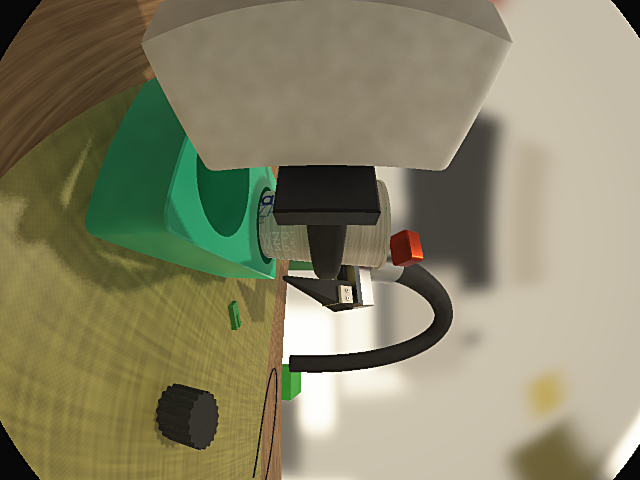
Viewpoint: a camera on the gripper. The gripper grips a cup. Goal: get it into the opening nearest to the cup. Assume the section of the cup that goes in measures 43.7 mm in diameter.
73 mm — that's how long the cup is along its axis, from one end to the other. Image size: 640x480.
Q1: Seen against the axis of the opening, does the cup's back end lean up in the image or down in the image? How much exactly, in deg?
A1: 0°

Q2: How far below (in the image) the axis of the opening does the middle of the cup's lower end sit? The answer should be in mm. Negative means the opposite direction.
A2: -0.6

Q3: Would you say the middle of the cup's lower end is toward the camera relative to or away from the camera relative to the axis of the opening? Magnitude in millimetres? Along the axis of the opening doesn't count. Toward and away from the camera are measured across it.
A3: Can't tell exactly from this view: somewhere between 7.0 mm toward and 5.0 mm away. A closer look or another angle would help.
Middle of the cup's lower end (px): (268, 224)
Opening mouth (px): (268, 225)
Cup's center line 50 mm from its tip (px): (344, 224)
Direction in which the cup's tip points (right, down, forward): [-1.00, 0.00, 0.00]

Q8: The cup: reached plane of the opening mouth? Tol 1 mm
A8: Yes
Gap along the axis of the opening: 0.2 mm
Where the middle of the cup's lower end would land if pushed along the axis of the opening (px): (267, 224)
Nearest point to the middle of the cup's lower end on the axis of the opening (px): (268, 225)
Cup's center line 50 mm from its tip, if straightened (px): (344, 224)
